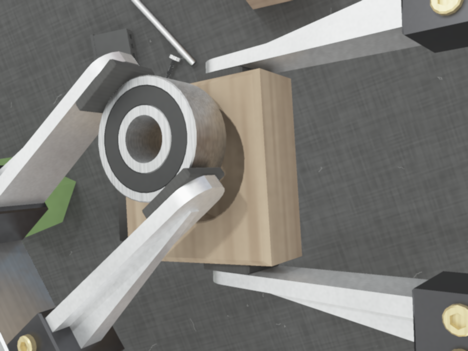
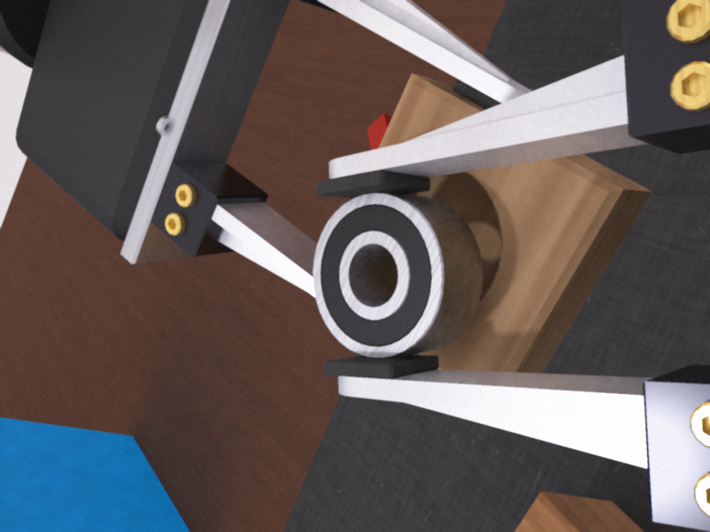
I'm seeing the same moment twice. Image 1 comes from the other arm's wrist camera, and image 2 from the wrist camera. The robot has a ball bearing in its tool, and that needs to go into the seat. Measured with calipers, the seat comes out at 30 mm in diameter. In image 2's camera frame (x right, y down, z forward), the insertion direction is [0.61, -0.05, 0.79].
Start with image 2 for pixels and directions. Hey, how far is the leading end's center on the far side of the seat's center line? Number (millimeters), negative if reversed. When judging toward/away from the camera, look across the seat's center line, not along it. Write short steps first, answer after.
Image 2: leading end at [414, 274], seat at [428, 241]
Image 1: leading end at [176, 141], seat at [193, 162]
Let g be the gap along the axis, d the offset away from image 2's camera, and s the offset downward in image 2
s ≈ 5.9 mm
In image 2 it looks 2.8 mm out along the axis: 0.53 g + 0.85 d - 0.03 s = 2.8
In image 1 it looks 4.4 mm out along the axis: 0.63 g - 0.59 d + 0.51 s = 4.4
Solving: g = 3.5 mm, d = 1.3 mm
Answer: 1.3

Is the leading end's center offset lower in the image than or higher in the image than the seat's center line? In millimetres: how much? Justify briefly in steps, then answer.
Leading end at [414, 274], seat at [428, 241]
Gap along the axis ≈ 3.5 mm
Pushed straight in, it lands at [424, 273]
Its miss has a component of 31.2 px toward the bottom of the picture
Scale that way ≈ 5.27 px/mm
Offset = 31.2 / 5.27 = 5.9 mm
Answer: lower, 5.9 mm

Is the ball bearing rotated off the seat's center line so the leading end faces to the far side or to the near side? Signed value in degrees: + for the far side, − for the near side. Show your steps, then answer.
If it were straight, the ball bearing would be seen about 33° from end-on
It's seen about 36° from end-on
Its rear end leans 36 - 33 = 3° to the far side, so its leading end points to the near side
Answer: -3
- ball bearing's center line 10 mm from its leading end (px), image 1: [150, 139]
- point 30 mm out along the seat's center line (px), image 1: [100, 161]
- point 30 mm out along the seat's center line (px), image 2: [326, 247]
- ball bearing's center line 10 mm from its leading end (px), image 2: [381, 275]
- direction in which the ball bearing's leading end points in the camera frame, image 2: [0.65, -0.01, 0.76]
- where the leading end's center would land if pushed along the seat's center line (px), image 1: [185, 141]

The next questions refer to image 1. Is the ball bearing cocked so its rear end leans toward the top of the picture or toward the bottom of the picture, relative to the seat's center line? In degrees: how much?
down, 1°

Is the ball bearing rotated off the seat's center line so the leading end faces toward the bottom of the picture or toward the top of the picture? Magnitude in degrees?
up, 1°

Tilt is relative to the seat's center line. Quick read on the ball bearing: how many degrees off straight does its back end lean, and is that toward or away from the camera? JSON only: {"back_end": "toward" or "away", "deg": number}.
{"back_end": "toward", "deg": 4}
